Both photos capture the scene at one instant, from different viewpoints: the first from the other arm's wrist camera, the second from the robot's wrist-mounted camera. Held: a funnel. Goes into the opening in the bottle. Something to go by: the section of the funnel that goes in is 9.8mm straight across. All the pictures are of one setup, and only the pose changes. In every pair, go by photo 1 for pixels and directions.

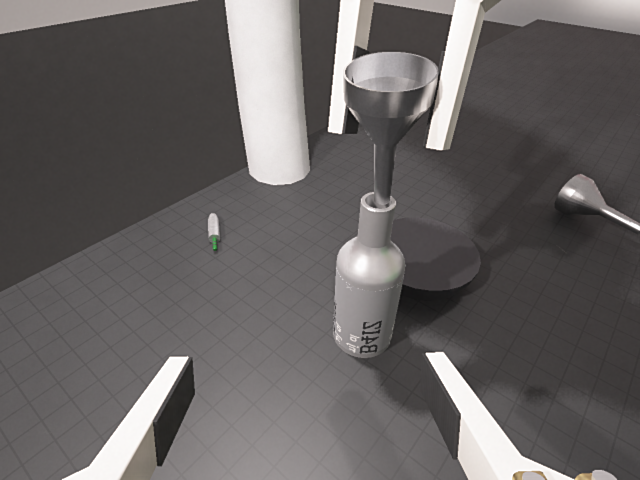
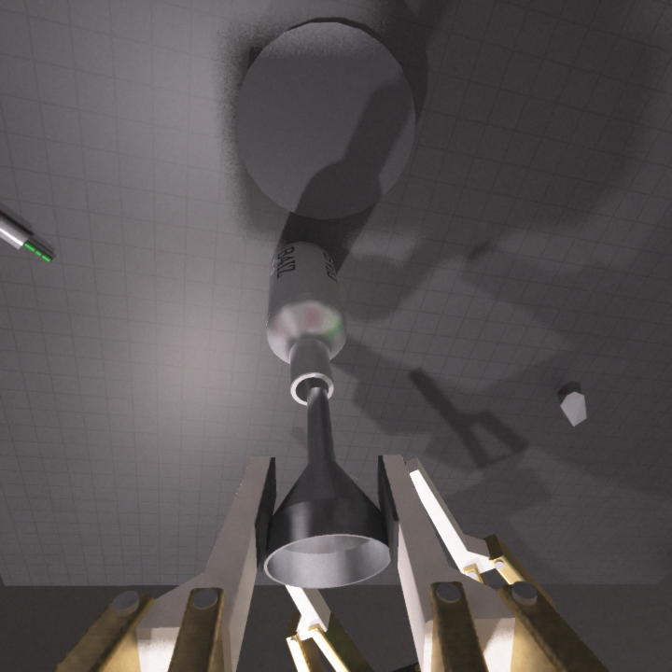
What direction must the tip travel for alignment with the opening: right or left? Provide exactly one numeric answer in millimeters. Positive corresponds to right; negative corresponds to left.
-2

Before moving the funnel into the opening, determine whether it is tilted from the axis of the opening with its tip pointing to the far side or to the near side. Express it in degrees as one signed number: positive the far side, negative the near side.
6.0
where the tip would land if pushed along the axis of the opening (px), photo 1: (381, 202)
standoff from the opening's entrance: 2 mm

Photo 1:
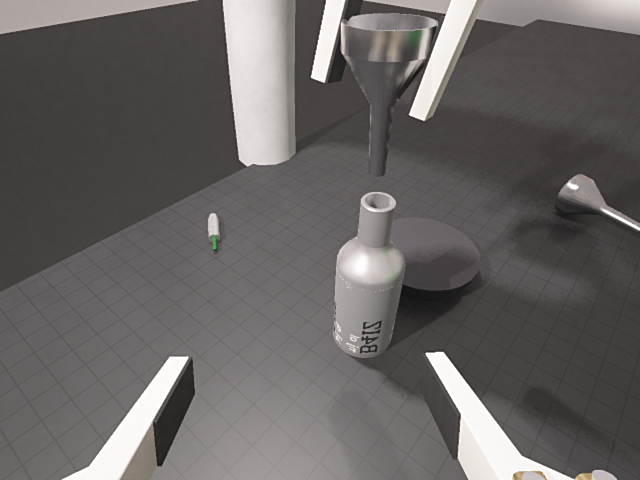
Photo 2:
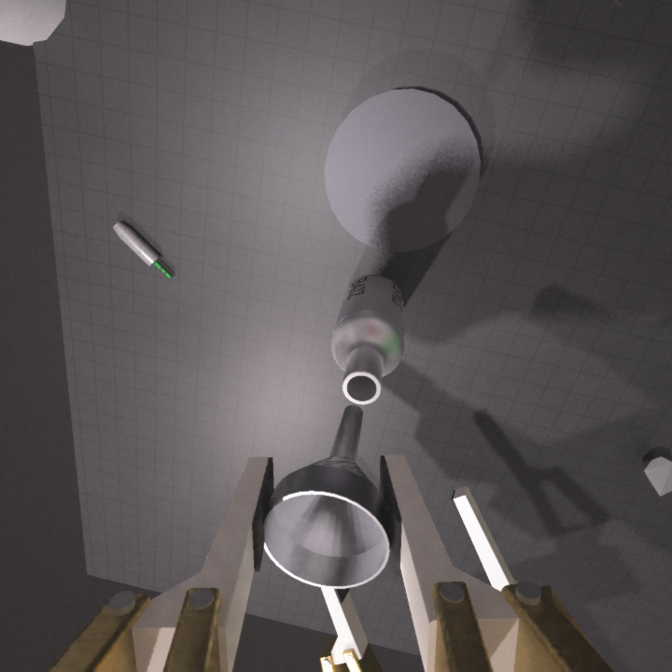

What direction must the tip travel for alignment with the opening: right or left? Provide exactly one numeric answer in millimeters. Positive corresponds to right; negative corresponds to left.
2

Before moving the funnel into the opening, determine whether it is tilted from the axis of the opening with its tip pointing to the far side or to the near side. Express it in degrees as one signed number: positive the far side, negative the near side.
-2.3
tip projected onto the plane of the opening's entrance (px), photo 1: (373, 201)
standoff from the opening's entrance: 16 mm

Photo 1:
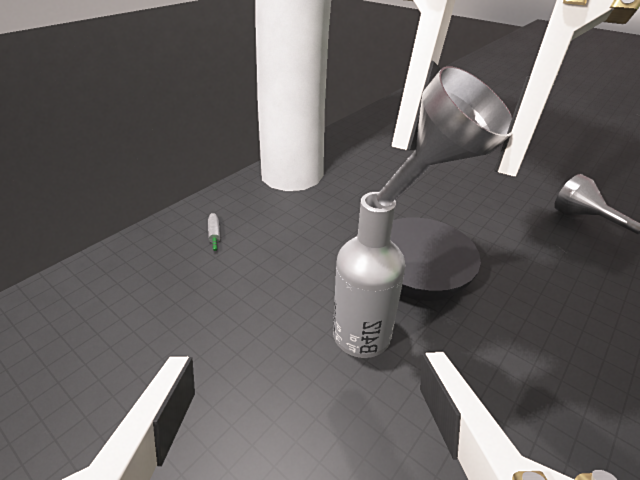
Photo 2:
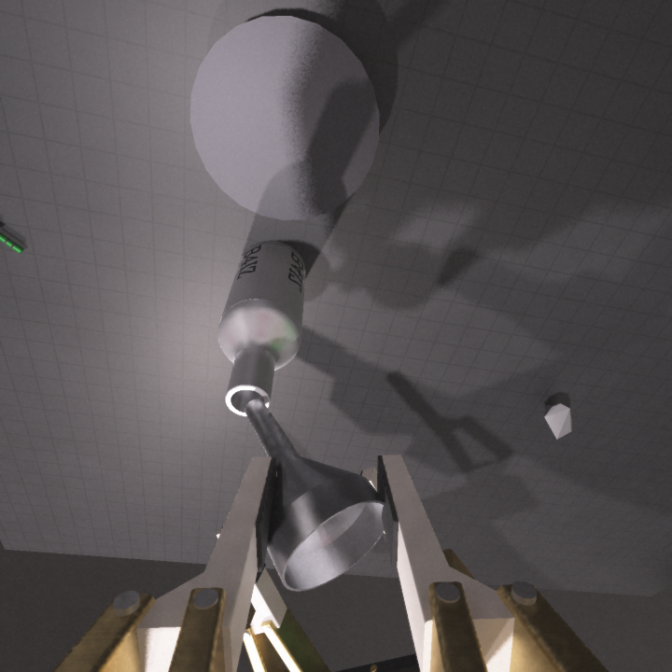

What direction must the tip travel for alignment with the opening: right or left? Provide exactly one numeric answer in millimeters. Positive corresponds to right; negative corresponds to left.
-2

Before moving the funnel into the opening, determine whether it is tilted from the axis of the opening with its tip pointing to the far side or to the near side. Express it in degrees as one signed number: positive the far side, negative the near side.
9.5
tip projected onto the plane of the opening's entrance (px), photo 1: (382, 203)
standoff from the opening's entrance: 2 mm

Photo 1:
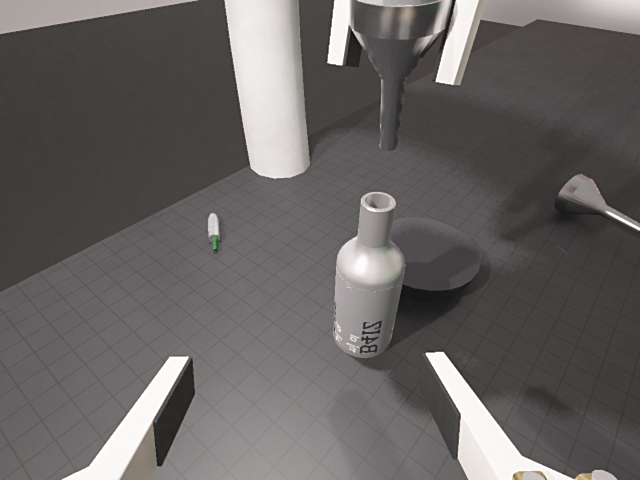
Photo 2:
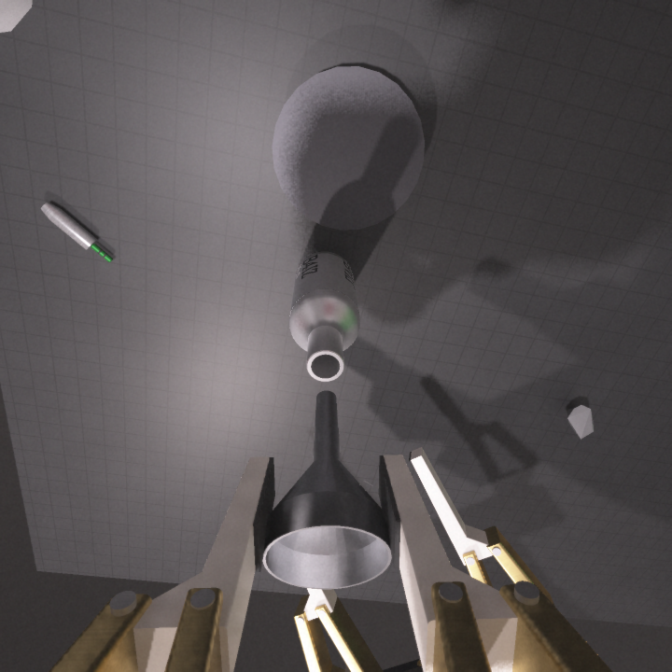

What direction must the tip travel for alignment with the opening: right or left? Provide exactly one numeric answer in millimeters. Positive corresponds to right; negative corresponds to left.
-1

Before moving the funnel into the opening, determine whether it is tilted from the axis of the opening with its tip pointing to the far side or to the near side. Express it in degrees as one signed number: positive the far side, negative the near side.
7.0
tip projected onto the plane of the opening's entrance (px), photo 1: (381, 197)
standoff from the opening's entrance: 28 mm

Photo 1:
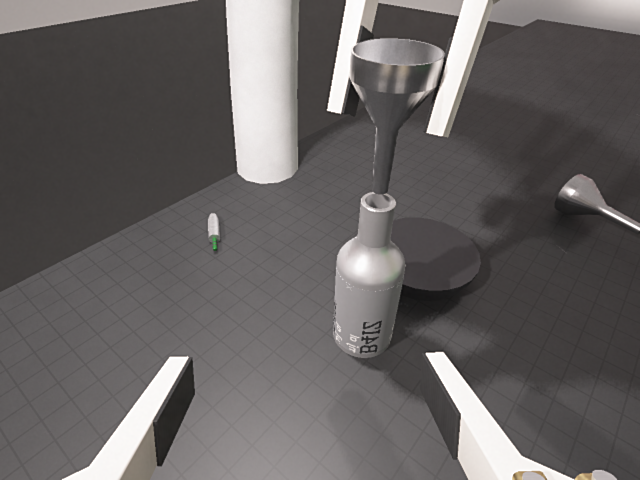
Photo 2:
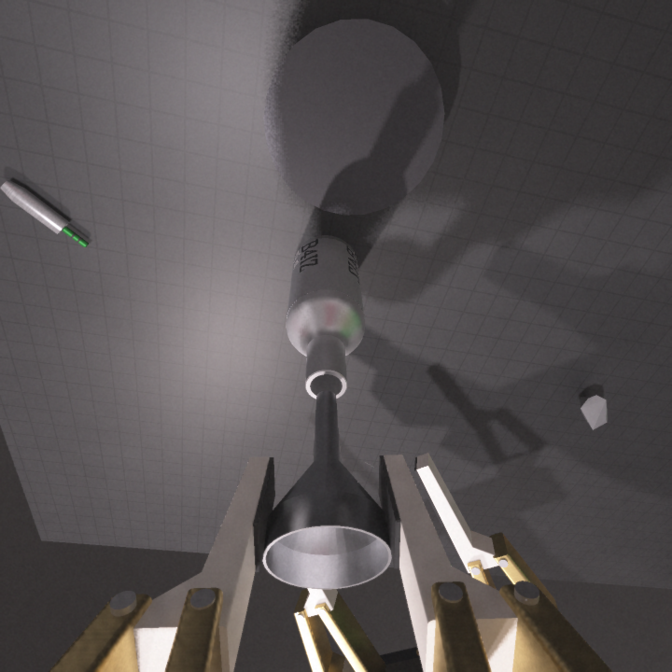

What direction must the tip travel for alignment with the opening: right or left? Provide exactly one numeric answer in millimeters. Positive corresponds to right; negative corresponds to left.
0

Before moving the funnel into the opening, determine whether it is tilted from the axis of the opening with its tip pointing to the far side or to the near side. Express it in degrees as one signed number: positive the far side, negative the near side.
0.0
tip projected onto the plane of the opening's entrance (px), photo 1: (378, 201)
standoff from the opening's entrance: 6 mm
